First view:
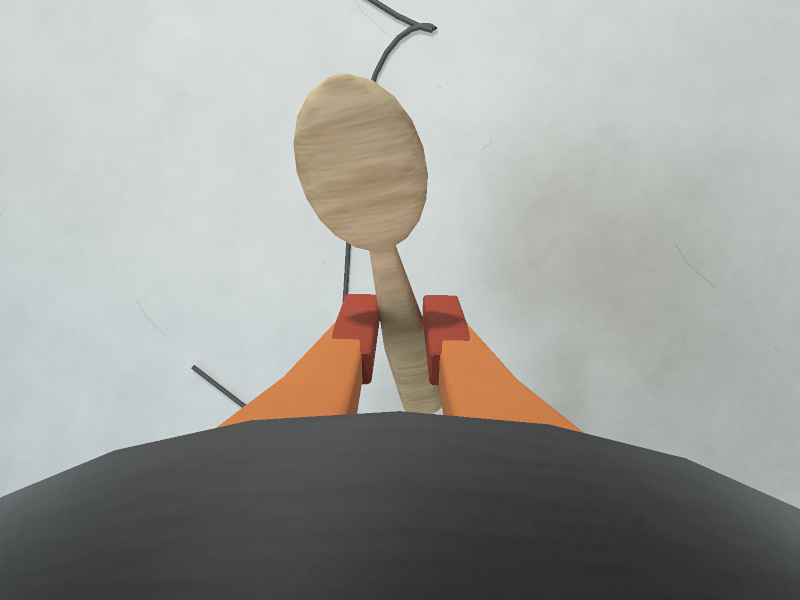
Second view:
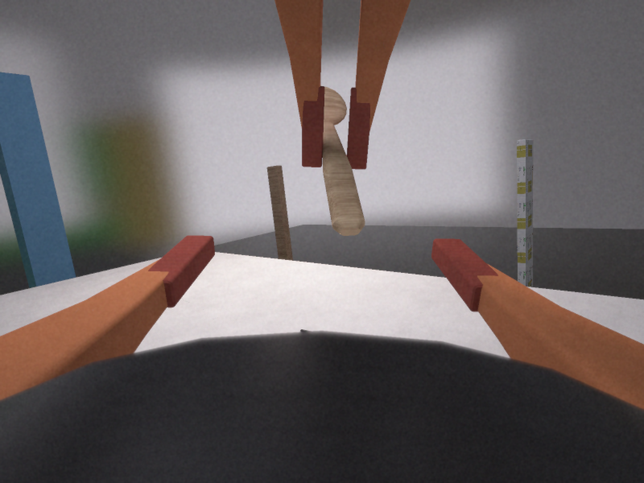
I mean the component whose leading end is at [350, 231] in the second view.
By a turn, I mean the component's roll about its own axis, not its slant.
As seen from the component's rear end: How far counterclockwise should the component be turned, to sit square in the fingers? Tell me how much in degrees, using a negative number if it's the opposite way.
-4

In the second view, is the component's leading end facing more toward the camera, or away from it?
toward

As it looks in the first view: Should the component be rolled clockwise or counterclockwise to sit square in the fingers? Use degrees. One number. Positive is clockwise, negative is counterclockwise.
4

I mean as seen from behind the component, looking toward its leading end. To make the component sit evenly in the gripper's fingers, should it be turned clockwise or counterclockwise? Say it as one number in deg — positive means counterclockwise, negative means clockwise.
-4

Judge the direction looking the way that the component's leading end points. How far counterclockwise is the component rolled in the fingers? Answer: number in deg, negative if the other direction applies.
4
